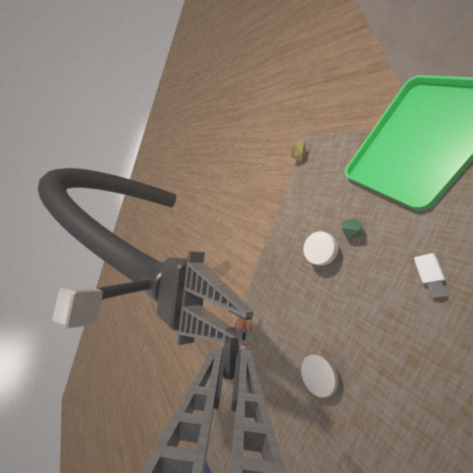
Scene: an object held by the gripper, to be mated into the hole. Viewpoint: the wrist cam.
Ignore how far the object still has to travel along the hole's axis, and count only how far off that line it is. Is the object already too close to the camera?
Yes

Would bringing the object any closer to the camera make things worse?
Yes

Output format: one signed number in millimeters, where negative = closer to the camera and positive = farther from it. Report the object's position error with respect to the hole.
-1.5

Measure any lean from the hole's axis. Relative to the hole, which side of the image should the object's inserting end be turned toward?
Left

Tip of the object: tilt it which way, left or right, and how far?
13° to the left

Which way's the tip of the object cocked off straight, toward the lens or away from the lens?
Away

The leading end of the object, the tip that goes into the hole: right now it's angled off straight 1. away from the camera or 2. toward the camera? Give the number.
1

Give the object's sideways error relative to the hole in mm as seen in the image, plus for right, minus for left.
+1.6 mm

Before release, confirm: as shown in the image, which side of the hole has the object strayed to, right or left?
Right
